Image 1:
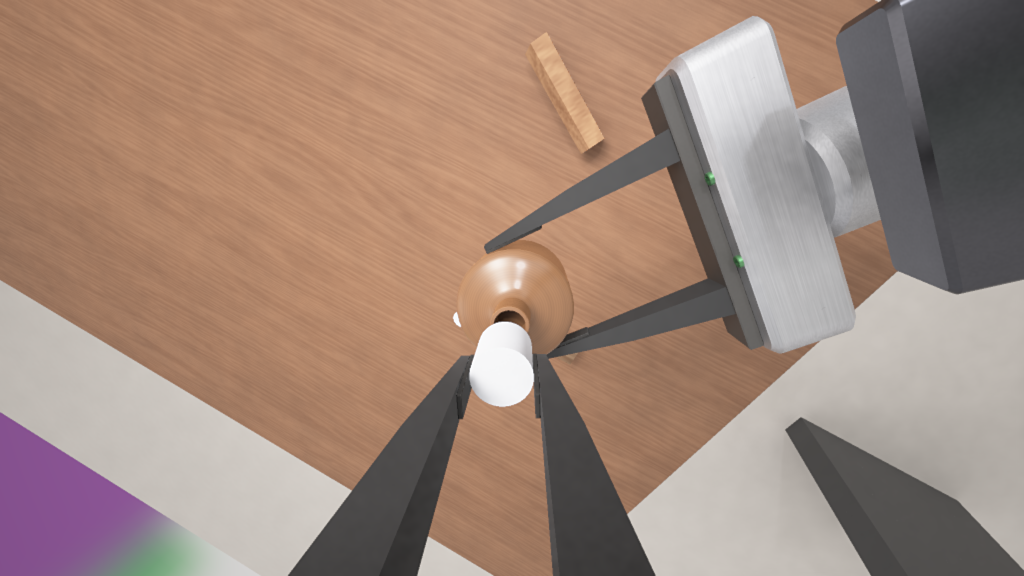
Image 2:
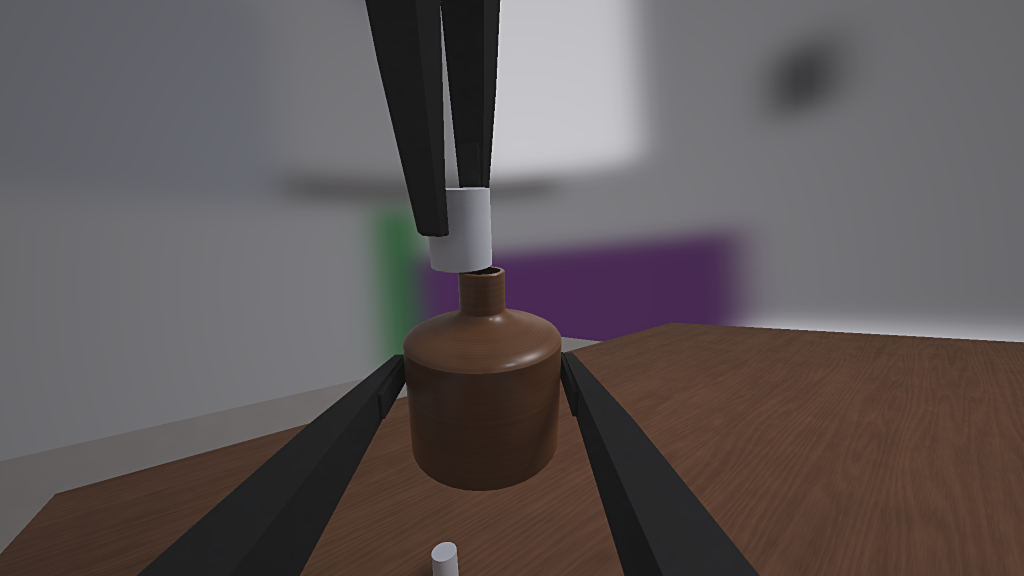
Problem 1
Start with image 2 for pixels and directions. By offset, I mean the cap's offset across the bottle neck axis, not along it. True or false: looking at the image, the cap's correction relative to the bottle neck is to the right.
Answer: True
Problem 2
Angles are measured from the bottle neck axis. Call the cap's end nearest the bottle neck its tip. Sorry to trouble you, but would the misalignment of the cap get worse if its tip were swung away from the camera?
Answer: Yes
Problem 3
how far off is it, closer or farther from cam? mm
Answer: farther, 5.7 mm
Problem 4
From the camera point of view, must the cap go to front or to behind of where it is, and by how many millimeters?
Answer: To front, 5.7 mm
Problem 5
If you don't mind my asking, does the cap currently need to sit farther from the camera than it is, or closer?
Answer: closer
